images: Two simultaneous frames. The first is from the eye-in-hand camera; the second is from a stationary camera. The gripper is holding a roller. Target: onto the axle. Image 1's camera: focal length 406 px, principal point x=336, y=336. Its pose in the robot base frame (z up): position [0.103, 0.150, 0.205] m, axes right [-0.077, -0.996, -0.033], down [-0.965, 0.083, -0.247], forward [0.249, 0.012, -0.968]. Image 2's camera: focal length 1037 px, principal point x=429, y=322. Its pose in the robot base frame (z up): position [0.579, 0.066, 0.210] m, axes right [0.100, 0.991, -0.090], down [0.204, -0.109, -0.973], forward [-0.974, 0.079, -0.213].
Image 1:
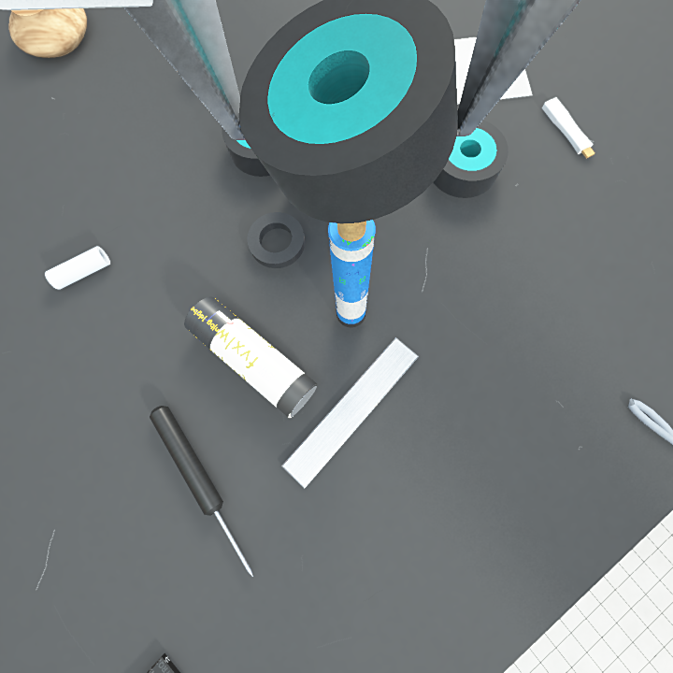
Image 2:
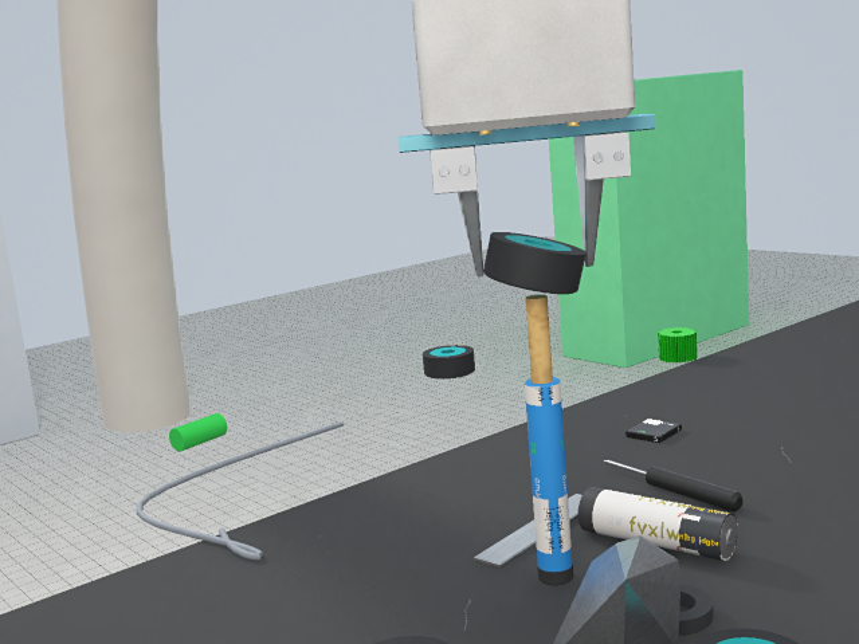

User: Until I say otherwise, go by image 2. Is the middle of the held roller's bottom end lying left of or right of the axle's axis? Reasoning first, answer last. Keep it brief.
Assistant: Lower end at x=530, y=281, axle at x=536, y=296
Gap along the axis ≈ 5.9 mm
Pushed straight on, it lands at x=531, y=296
Its miss has a component of 5.1 px left
Scale that way ≈ 2.44 px/mm
Offset = 5.1 / 2.44 = 2.1 mm
Answer: left
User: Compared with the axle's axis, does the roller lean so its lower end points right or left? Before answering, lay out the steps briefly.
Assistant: Lower end at x=530, y=281
10 mm back along its center line: x=535, y=258
If it were straight, that would be at x=528, y=258
The difference has a component of 6.6 px right
At about 2.45 px/mm, that's 6.6 / 2.45 = 2.7 mm
Its back end leans asin(2.7 / 10) = 16° that way, so its lower end points left
Answer: left
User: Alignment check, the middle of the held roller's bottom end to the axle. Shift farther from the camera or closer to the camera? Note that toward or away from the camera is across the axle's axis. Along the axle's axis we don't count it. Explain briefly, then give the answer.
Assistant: Image 2: lower end at x=530, y=281, axle at x=536, y=296
Image 1: lower end at x=361, y=141, axle at x=352, y=149
Let g be the gap along the axis, d the offset away from image 2's camera, and s the offset to the right in image 2
s ≈ -2.1 mm
In image 2 it looks 6.3 mm out along the axis: 0.98 g + 0.2 d = 6.3
In image 1 it looks 1.6 mm out along the axis: 0.63 g - 0.77 d + 0.07 s = 1.6
Solving: g = 5.9 mm, d = 2.6 mm
Answer: closer
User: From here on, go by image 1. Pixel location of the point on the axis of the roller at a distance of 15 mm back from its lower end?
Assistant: x=340, y=83
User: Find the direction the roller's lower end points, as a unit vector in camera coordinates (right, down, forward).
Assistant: [0.30, 0.26, 0.92]
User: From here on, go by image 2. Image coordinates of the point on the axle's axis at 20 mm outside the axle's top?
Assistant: x=532, y=248
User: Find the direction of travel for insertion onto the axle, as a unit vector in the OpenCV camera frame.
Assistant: [0.09, 0.97, 0.21]
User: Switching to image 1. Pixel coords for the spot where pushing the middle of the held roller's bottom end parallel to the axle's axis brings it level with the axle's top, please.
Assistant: x=360, y=160
